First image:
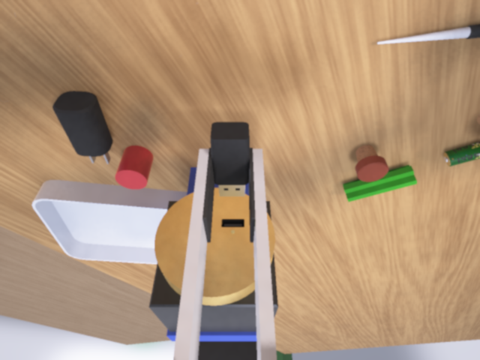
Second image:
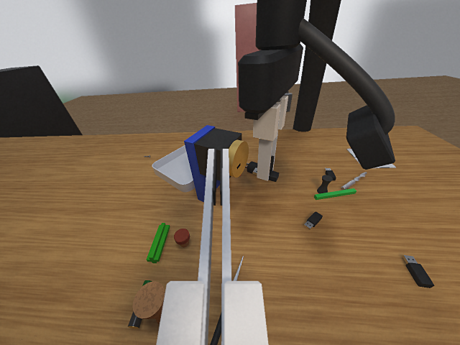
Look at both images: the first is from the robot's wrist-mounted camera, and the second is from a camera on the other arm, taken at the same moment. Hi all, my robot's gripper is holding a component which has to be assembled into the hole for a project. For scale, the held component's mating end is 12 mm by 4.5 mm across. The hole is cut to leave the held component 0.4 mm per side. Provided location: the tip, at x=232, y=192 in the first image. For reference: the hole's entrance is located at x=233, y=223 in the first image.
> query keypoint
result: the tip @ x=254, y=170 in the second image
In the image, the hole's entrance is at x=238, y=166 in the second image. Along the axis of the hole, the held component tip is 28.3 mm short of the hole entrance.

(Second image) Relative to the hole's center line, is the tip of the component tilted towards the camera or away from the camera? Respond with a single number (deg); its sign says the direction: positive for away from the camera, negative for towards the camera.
0

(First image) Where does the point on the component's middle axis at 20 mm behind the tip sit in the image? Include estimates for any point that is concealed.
x=231, y=164

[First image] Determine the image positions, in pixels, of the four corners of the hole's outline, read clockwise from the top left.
x=221, y=219, x=244, y=219, x=244, y=227, x=221, y=227

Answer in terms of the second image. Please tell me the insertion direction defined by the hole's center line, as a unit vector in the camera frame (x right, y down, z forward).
[-0.86, -0.26, 0.44]

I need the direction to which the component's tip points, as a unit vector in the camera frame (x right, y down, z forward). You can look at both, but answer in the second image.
[-0.86, -0.26, 0.44]

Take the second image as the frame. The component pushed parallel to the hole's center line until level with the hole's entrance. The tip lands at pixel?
x=238, y=166

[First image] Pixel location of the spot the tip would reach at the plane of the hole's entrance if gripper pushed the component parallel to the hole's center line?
x=233, y=223

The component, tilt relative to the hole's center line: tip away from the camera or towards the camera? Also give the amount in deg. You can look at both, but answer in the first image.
0°

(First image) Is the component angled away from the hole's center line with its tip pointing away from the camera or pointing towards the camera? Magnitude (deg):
0°
